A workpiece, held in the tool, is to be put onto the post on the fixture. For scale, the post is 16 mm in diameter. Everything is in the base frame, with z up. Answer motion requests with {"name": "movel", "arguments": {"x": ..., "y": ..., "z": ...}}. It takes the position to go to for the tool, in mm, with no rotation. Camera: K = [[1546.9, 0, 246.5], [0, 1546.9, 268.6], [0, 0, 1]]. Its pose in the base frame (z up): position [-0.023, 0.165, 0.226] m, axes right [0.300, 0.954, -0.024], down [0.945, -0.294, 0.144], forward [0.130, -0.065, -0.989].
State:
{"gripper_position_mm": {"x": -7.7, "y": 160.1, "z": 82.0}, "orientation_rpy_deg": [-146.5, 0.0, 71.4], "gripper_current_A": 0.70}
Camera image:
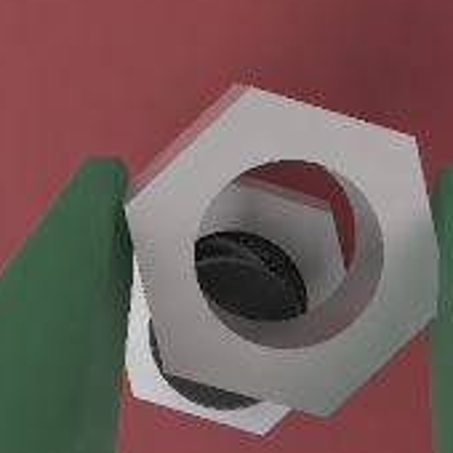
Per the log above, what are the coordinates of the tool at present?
{"x": -7.7, "y": 160.1, "z": 82.0}
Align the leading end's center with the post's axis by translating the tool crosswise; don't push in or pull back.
{"name": "movel", "arguments": {"x": 0.7, "y": 153.0, "z": 82.0}}
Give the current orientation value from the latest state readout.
[-146.5, 0.0, 71.4]
